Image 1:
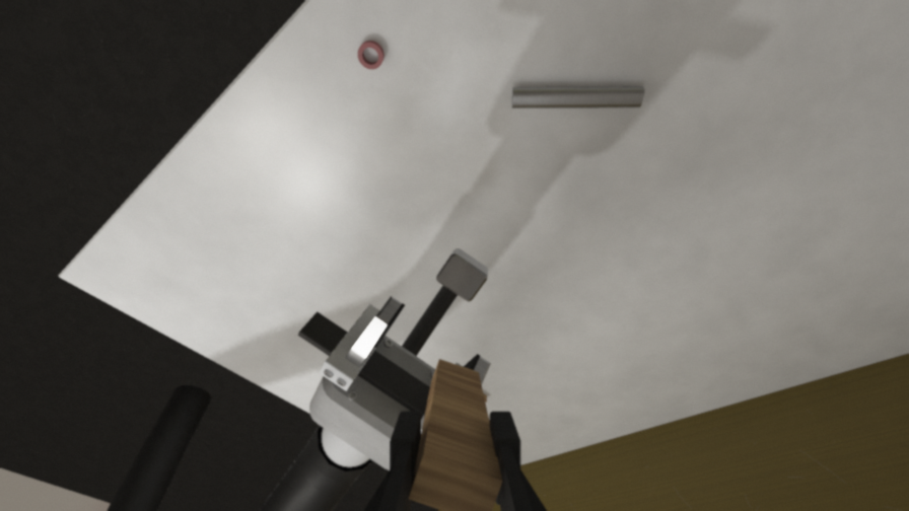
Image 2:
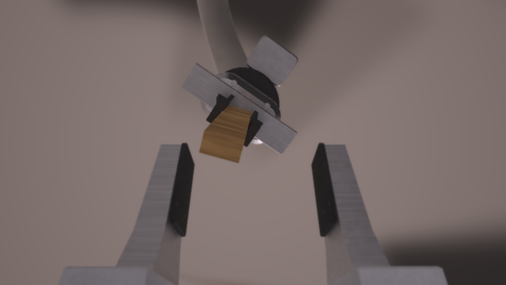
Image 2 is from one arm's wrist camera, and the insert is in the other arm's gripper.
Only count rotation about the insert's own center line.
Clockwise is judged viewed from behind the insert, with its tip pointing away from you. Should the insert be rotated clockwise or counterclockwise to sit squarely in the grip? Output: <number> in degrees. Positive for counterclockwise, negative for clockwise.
18.9

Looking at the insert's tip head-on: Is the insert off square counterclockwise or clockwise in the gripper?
counterclockwise

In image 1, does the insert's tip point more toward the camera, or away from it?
away

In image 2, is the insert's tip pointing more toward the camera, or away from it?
toward

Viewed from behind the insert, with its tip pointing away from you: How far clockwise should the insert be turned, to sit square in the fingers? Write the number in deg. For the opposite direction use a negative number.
-18.9
